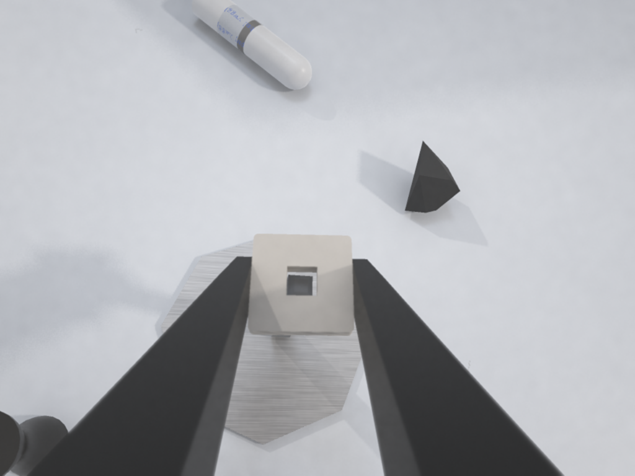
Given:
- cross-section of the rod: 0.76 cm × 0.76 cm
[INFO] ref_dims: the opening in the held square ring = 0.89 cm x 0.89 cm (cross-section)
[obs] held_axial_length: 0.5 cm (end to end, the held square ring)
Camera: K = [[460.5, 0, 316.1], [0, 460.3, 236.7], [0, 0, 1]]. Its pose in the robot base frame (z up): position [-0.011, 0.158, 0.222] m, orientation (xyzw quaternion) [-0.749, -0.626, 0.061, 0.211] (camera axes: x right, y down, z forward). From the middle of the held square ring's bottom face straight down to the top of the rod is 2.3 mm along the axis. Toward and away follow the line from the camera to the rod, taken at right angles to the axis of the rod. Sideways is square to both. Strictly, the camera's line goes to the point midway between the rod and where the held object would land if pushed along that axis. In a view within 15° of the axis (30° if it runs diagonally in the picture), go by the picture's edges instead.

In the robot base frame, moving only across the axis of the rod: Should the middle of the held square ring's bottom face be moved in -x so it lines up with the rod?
Yes
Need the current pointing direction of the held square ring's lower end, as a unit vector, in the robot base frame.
[0.05, 0.12, -0.99]
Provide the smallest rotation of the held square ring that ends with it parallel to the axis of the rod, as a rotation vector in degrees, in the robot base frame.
[-7, 3, 0]
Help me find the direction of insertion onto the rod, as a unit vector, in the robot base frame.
[0.00, 0.00, -1.00]
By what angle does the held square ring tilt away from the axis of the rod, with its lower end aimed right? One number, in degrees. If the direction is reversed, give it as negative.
7.3
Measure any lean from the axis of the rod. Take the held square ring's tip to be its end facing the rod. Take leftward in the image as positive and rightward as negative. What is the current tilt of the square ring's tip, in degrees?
-7.3°
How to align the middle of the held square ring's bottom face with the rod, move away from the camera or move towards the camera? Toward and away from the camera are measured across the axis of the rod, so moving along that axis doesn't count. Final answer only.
Away
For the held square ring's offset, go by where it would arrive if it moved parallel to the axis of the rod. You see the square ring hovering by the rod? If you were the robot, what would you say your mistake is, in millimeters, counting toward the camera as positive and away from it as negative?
+0.9 mm
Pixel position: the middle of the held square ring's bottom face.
[301, 286]
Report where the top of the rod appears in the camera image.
[301, 285]
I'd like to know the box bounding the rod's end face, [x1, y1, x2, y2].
[294, 278, 308, 292]
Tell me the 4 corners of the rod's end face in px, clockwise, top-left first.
[294, 278], [308, 279], [307, 292], [294, 291]
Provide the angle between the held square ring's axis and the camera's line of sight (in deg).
18.5
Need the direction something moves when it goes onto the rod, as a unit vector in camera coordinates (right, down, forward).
[-0.17, 0.39, 0.90]
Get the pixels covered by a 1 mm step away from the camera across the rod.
3.1
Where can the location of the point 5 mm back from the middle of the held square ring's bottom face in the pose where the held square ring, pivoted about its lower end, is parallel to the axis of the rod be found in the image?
[304, 281]
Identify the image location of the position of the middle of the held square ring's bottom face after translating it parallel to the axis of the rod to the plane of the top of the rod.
[300, 288]
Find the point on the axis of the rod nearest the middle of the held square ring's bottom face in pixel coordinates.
[302, 283]
